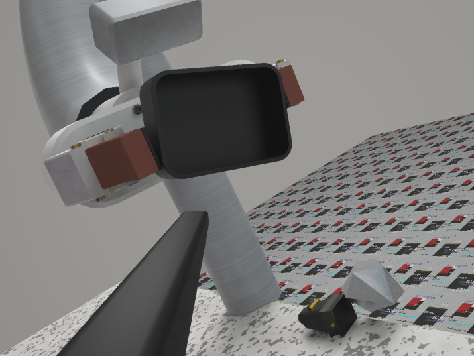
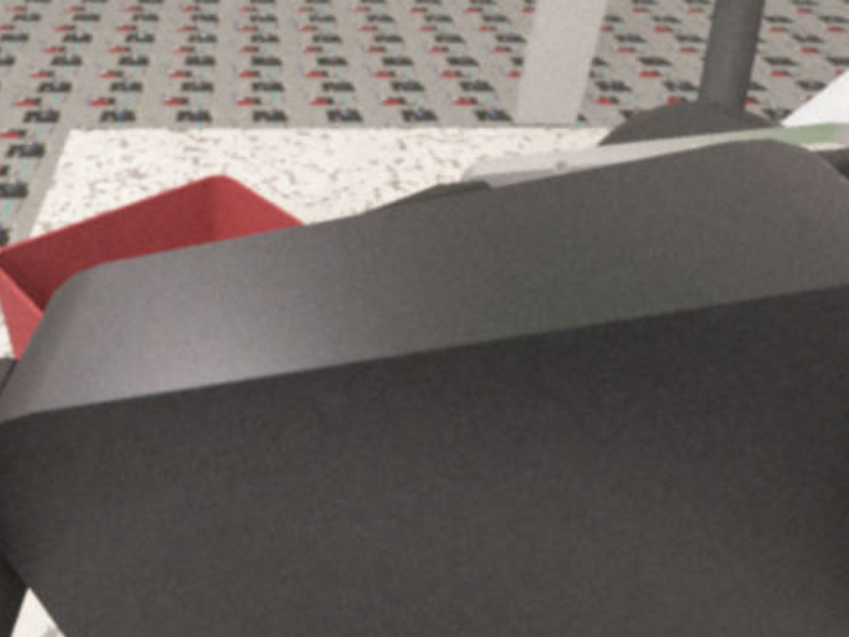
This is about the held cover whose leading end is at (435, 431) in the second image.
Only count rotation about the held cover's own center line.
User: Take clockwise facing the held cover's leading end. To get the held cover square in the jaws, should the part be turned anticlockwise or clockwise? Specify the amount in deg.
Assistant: Anticlockwise, 16°
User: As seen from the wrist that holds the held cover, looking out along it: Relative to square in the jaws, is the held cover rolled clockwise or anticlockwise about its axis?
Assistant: Anticlockwise
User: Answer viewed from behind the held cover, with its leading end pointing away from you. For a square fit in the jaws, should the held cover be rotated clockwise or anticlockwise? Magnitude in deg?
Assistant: Clockwise, 16°
